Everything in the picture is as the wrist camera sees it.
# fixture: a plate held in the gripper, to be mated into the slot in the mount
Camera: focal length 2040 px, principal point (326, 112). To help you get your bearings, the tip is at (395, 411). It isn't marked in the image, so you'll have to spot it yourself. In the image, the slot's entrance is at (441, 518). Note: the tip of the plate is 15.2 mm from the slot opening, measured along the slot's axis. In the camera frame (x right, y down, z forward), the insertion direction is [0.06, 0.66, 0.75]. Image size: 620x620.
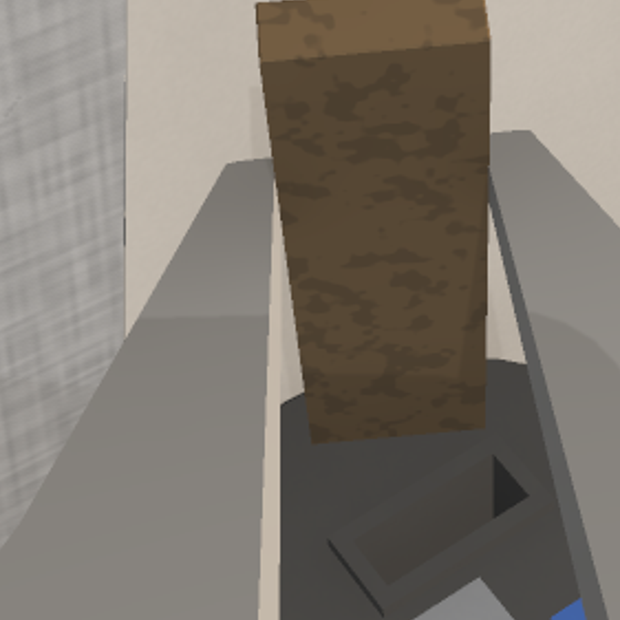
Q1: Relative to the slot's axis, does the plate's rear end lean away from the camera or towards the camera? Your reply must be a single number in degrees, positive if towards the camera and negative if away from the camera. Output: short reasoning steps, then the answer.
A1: If it were straight, the plate would be seen about 33° from end-on
It's seen about 27° from end-on
Its rear end leans 33 - 27 = 6° towards the camera, so its tip points away from the camera
Answer: 6
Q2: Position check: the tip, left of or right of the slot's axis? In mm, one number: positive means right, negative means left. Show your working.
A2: Tip at (395, 411), slot at (441, 518)
Gap along the axis ≈ 15.2 mm
Pushed straight in, it lands at (400, 489)
Its miss has a component of 38.9 px left
Scale that way ≈ 9.22 px/mm
Offset = 38.9 / 9.22 = 4.2 mm
Answer: -4.2
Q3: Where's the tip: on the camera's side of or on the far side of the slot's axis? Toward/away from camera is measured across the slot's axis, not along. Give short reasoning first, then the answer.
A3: Tip at (395, 411), slot at (441, 518)
Gap along the axis ≈ 15.2 mm
Pushed straight in, it lands at (400, 489)
Its miss has a component of 30.8 px away from the camera
Scale that way ≈ 8.06 px/mm
Offset = 30.8 / 8.06 = 3.8 mm
Answer: far side
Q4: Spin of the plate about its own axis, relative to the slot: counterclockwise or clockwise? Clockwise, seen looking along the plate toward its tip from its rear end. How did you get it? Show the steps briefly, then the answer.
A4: Across its tip, its midline runs from (309, 419) to (481, 403)
Matched to the slot, that would run from (324, 457) to (465, 367)
So it's rolled about 30° clockwise
Answer: clockwise
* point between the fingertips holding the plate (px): (379, 165)
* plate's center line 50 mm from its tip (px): (378, 135)
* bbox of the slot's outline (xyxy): [352, 453, 529, 586]
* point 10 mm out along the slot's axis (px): (439, 468)
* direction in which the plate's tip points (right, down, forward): [0.06, 0.58, 0.81]
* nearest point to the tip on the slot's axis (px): (438, 441)
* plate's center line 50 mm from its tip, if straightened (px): (374, 86)
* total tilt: 6°
